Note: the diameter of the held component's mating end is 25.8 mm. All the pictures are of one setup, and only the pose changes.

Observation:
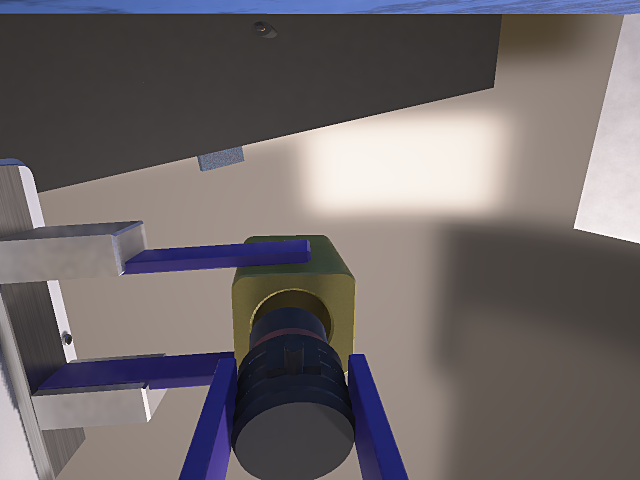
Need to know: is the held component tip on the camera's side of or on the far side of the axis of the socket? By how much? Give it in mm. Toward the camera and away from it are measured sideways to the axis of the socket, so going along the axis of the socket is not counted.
far side, 0.8 mm
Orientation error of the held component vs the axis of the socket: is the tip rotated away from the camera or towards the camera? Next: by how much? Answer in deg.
towards, 10.8°
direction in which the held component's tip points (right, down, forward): [-0.13, -0.42, 0.90]

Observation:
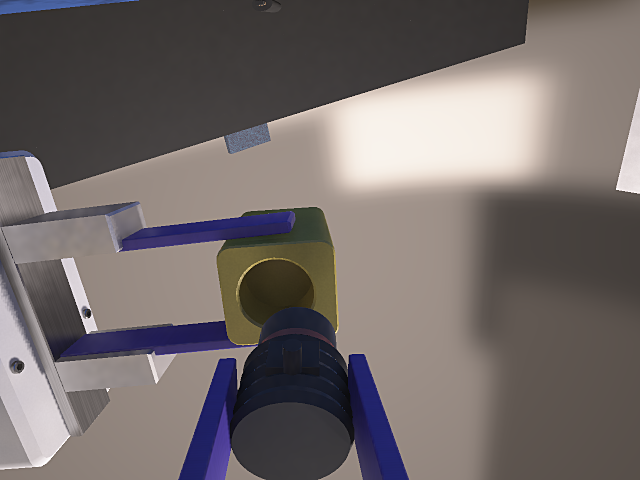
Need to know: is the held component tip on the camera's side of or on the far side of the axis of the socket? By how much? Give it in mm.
far side, 8.0 mm
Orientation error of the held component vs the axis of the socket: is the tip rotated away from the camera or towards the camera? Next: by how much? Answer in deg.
towards, 7.6°
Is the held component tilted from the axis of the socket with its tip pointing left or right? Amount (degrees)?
right, 1.9°
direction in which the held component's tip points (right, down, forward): [-0.01, -0.42, 0.91]

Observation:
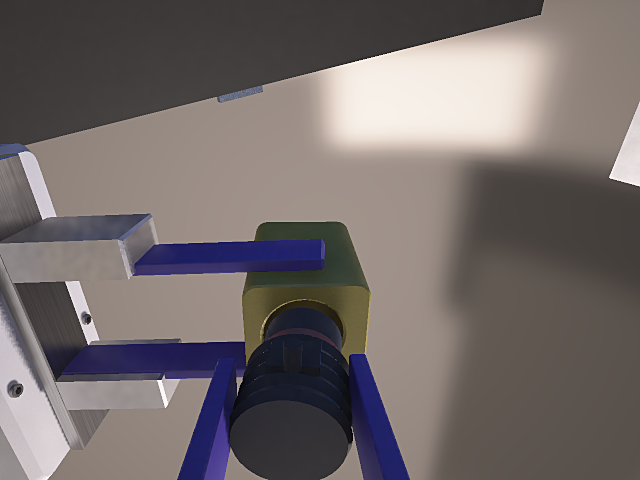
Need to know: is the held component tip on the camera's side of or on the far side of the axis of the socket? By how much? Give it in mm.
camera's side, 0.5 mm
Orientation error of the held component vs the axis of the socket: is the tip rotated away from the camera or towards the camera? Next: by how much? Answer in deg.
away, 0.5°
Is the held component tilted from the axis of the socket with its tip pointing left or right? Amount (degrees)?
right, 7.1°
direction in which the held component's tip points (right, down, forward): [0.05, -0.40, 0.91]

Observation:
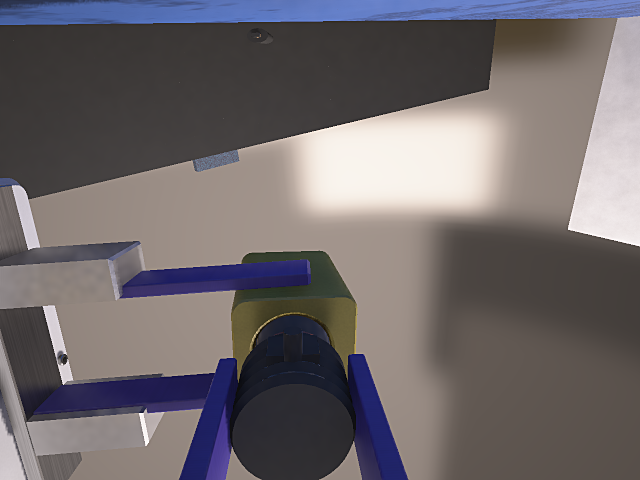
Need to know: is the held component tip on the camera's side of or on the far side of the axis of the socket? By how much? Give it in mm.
camera's side, 2.1 mm
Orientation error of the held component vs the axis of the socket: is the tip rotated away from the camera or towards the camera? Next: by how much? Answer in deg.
away, 0.5°
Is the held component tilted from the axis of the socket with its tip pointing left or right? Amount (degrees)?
right, 3.8°
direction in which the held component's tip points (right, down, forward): [-0.08, -0.24, 0.97]

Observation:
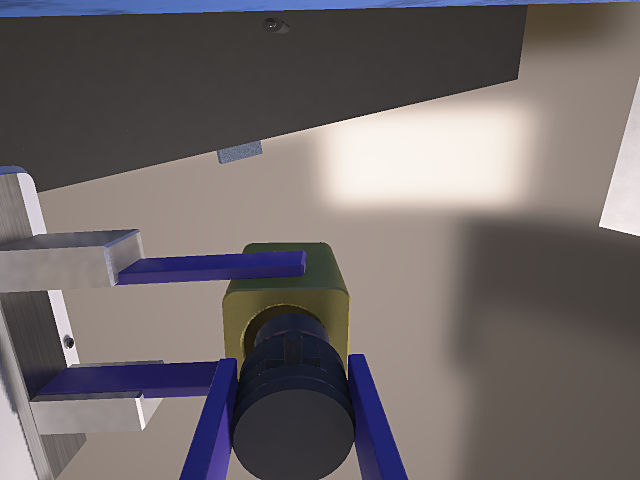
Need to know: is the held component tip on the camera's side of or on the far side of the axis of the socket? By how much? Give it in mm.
far side, 0.2 mm
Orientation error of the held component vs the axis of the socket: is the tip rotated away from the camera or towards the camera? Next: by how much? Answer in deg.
towards, 2.0°
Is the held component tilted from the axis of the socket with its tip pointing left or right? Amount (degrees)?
left, 0.5°
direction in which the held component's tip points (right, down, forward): [-0.09, -0.30, 0.95]

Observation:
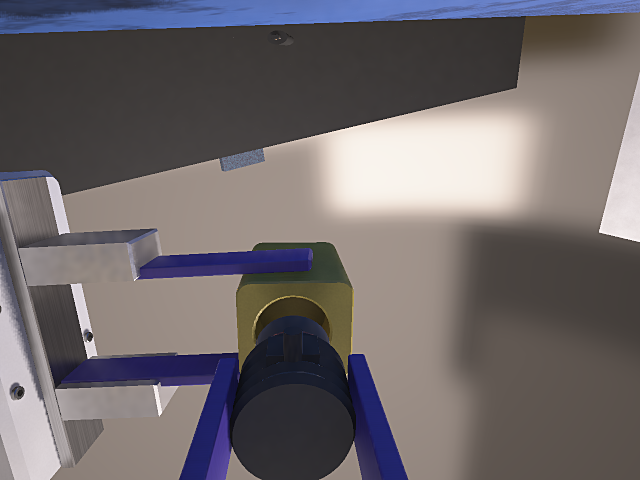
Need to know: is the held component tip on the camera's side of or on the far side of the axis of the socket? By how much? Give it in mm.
0.0 mm
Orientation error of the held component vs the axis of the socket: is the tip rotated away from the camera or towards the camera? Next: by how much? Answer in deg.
0.0°
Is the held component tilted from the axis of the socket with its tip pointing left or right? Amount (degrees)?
0.0°
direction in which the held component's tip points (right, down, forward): [-0.08, -0.24, 0.97]

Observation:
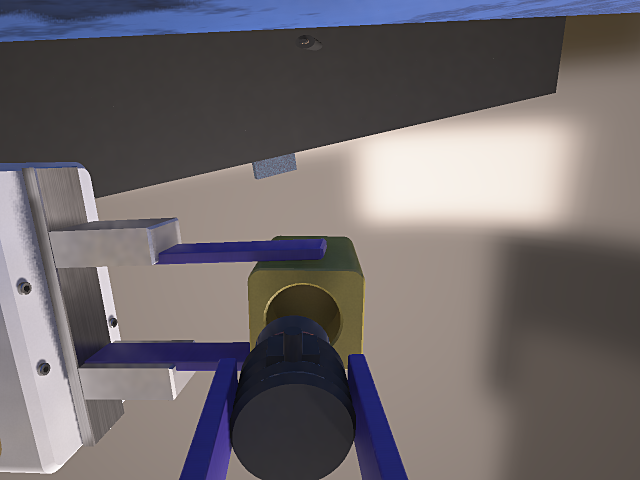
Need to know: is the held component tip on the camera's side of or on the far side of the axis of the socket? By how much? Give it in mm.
far side, 5.0 mm
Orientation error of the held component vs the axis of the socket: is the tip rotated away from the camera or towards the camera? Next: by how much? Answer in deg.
towards, 0.7°
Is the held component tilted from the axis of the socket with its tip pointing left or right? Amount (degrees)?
left, 4.9°
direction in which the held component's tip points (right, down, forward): [-0.08, -0.24, 0.97]

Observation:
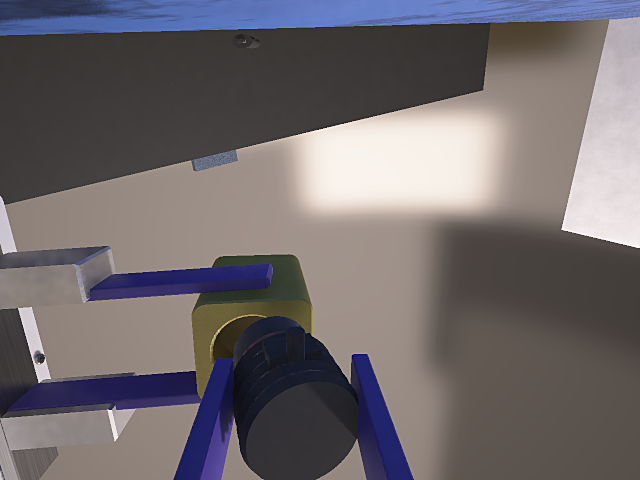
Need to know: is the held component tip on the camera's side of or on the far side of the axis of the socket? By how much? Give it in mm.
camera's side, 6.5 mm
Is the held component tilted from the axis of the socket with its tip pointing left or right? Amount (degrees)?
left, 10.9°
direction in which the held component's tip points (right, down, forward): [-0.33, -0.24, 0.91]
